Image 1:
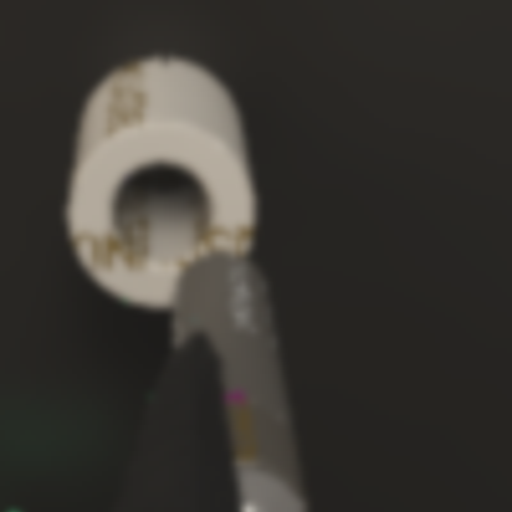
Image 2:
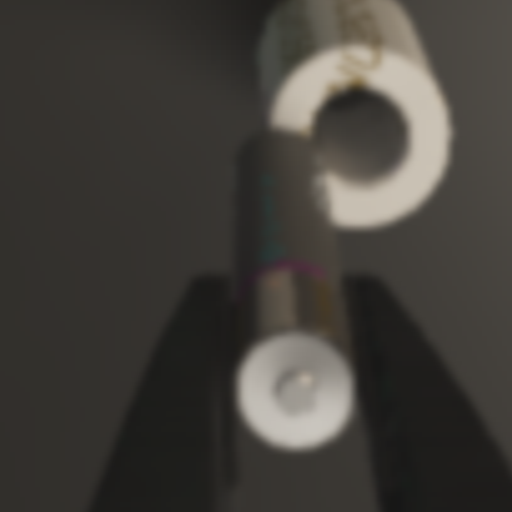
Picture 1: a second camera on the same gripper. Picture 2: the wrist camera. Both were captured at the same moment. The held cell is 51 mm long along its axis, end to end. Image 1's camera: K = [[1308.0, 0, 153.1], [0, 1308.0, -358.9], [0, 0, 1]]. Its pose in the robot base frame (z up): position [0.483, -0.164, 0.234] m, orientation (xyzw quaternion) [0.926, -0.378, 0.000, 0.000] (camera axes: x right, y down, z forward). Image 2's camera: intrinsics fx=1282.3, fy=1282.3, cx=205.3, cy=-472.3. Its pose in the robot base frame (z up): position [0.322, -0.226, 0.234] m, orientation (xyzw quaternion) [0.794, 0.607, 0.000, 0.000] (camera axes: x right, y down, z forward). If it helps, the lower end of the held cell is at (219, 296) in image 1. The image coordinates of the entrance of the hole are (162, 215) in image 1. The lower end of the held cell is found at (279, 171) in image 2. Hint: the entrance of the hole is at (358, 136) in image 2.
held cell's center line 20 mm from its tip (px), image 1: (228, 372)
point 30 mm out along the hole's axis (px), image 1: (163, 315)
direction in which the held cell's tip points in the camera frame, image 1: [-0.01, -0.02, 1.00]
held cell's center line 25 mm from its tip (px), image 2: (286, 265)
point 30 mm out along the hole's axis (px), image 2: (384, 242)
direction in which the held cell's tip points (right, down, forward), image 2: [0.02, 0.00, 1.00]
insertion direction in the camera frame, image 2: [0.00, 0.00, 1.00]
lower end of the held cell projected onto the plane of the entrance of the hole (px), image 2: (277, 154)
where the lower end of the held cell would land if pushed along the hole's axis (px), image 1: (217, 278)
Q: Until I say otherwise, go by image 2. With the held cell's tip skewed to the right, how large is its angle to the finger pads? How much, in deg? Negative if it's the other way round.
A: 1
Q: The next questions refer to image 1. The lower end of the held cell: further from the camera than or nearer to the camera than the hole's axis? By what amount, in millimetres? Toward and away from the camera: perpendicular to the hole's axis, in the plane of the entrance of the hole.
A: 10.3 mm further
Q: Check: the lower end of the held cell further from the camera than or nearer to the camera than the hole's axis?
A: further
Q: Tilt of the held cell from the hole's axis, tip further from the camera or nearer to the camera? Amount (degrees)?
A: 1° nearer
